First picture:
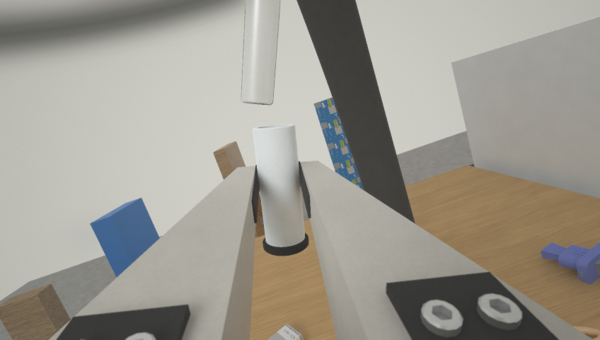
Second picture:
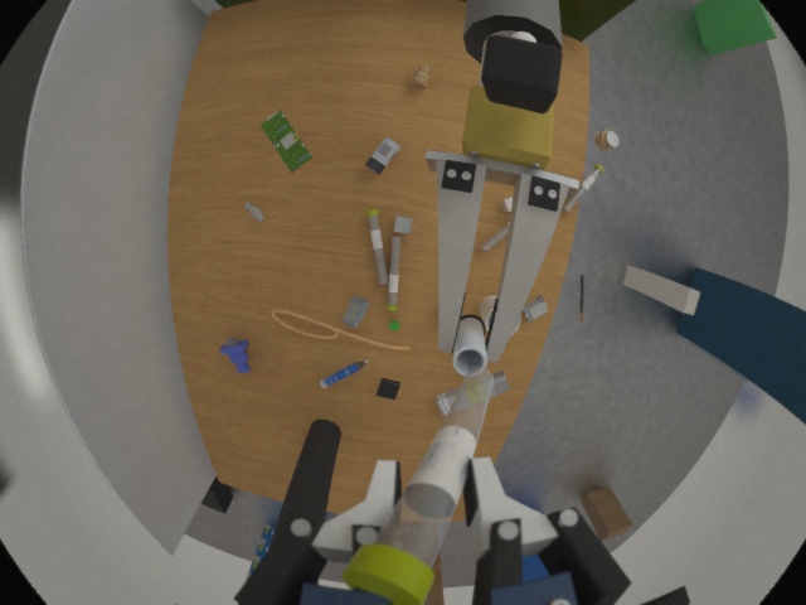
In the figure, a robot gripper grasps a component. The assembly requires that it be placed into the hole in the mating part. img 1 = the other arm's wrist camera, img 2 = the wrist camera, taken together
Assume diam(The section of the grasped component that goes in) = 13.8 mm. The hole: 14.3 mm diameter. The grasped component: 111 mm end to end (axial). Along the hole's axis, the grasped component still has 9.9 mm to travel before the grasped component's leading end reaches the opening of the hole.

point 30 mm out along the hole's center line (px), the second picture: (469, 391)
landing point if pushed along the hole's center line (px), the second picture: (479, 369)
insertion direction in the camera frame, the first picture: [0.09, 0.97, 0.21]
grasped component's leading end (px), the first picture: (256, 103)
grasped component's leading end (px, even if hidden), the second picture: (479, 378)
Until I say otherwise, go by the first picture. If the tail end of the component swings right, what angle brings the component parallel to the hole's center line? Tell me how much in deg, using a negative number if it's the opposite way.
-10
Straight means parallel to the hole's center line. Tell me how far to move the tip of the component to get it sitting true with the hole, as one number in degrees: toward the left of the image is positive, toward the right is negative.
-10°
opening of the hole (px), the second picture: (469, 362)
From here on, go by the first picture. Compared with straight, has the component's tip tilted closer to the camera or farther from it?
Farther from the camera.
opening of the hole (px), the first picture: (273, 126)
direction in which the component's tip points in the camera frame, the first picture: [-0.09, 0.96, 0.25]
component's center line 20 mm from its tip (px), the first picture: (259, 53)
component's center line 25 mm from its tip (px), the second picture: (471, 402)
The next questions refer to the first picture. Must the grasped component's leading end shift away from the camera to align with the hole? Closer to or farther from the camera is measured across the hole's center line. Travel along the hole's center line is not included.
no
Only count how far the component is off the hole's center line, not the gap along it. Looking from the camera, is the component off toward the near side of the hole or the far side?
Far side
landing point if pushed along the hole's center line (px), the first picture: (259, 127)
